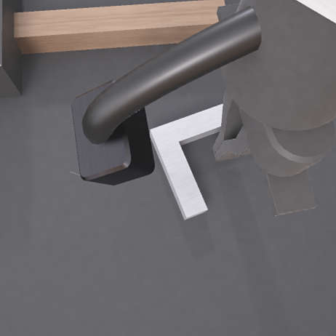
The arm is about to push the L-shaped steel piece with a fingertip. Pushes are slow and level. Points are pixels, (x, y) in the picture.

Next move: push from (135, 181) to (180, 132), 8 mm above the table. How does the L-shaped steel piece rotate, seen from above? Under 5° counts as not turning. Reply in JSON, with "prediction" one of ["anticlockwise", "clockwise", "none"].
{"prediction": "clockwise"}
